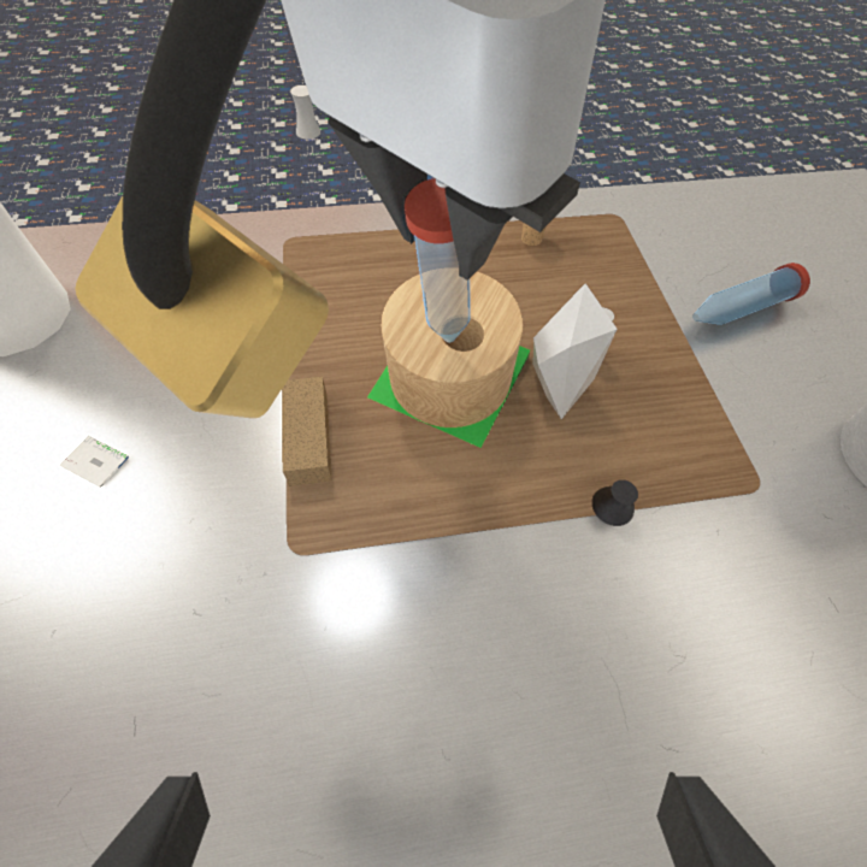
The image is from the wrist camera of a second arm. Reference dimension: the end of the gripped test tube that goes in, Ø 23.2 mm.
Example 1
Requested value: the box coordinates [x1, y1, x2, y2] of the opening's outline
[442, 315, 484, 350]
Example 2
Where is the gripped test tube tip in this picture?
(449, 337)
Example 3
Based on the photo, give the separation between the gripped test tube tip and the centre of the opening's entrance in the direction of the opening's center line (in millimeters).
6.8 mm
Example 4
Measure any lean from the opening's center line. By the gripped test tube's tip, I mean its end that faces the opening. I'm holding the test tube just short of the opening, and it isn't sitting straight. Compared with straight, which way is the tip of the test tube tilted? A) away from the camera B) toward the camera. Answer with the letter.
A
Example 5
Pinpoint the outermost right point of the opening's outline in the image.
(484, 333)
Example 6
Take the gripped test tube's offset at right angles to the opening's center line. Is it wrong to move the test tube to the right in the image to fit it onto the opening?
No
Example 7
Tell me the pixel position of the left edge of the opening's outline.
(442, 332)
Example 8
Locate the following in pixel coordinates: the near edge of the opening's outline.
(462, 350)
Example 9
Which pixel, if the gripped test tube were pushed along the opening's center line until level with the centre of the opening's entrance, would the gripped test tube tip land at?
(449, 345)
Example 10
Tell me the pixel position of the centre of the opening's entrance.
(463, 332)
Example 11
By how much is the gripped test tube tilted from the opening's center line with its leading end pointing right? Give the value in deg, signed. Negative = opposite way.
3
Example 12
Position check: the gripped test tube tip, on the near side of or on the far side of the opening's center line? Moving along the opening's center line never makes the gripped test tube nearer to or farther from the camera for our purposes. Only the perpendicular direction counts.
near side
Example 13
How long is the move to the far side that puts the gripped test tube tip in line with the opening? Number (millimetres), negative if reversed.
8.8
